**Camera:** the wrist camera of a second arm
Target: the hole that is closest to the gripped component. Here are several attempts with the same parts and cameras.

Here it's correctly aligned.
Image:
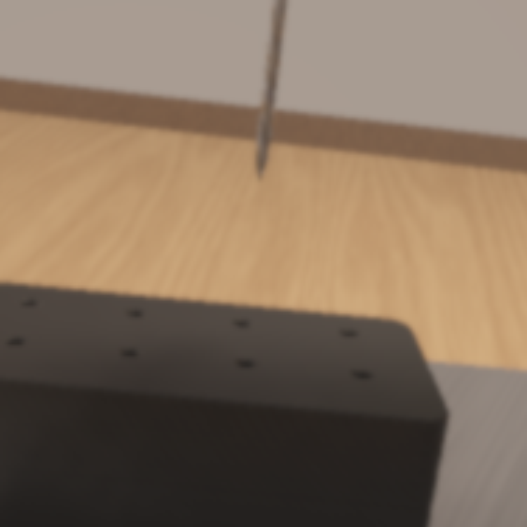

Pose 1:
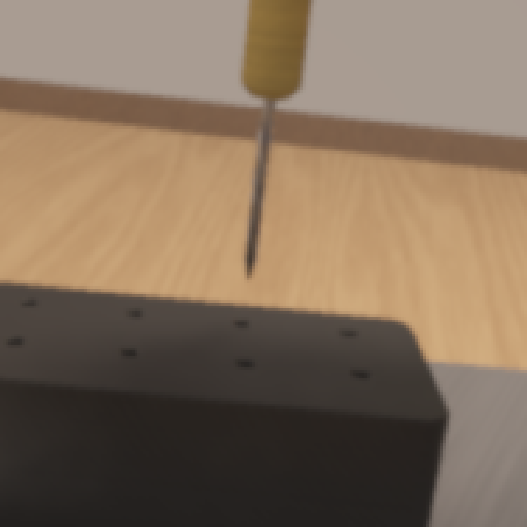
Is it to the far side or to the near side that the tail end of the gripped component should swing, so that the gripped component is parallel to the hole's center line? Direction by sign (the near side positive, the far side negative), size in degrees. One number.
0
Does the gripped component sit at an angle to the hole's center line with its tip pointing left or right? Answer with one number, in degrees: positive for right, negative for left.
0
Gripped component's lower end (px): (248, 279)
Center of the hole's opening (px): (242, 322)
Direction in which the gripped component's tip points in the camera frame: [-0.08, 0.94, 0.33]
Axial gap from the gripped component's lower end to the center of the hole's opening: 8 mm

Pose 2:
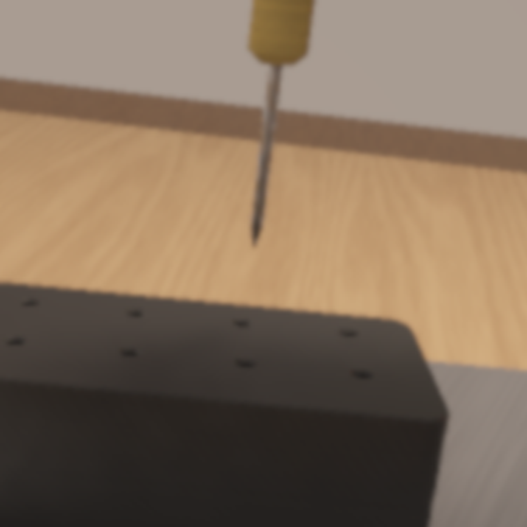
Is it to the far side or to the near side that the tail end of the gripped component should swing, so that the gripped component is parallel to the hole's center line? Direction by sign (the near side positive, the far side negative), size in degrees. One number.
0
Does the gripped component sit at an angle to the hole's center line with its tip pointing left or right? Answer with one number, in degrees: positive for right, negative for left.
0
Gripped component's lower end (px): (254, 247)
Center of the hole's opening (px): (242, 322)
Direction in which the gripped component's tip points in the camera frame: [-0.08, 0.94, 0.34]
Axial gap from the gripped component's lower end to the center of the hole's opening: 14 mm

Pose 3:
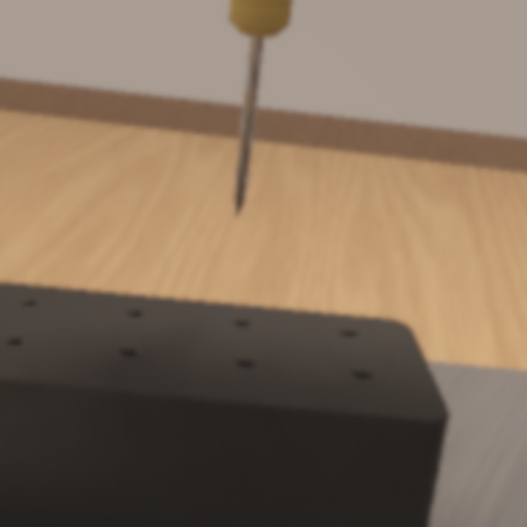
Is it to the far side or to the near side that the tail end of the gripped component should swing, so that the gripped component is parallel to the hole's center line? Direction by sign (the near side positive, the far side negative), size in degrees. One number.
-4
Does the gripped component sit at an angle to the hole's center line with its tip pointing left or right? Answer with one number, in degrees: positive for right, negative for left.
0
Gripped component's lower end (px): (237, 217)
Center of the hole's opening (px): (242, 322)
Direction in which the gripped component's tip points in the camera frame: [-0.07, 0.91, 0.40]
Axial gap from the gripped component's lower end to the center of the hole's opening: 18 mm

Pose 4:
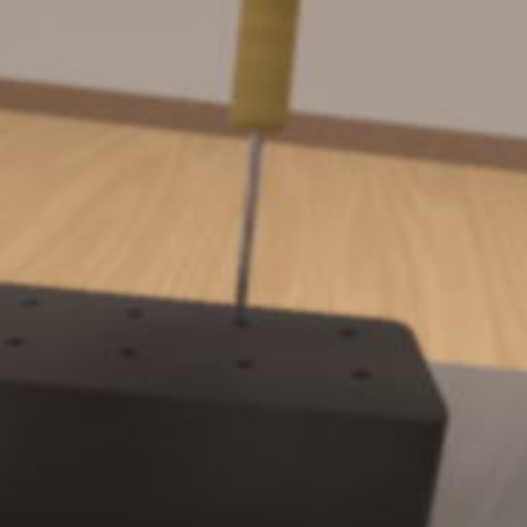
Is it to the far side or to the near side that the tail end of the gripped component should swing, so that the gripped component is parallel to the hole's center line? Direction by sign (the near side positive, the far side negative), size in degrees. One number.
10
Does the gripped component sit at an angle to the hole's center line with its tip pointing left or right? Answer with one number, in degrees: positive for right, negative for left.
1
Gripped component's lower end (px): (239, 317)
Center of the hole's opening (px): (242, 322)
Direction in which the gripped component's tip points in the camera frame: [-0.08, 0.98, 0.16]
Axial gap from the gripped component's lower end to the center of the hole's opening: 1 mm

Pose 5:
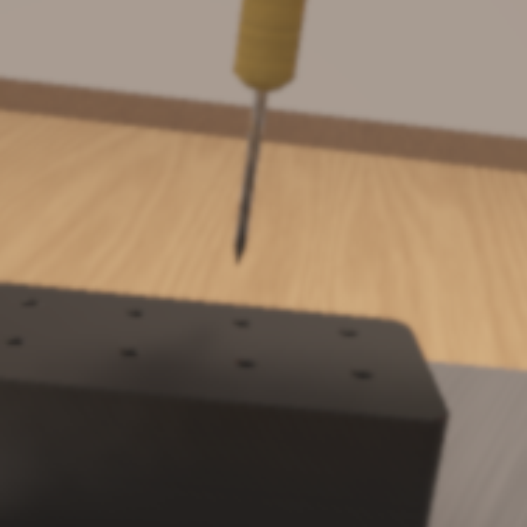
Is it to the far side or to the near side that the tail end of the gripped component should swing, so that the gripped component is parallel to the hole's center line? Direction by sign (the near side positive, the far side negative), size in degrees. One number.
-6
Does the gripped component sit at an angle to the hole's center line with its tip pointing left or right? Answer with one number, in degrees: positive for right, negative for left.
-1
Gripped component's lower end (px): (237, 265)
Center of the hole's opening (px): (242, 322)
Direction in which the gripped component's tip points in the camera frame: [-0.09, 0.89, 0.44]
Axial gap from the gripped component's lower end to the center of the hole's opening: 11 mm
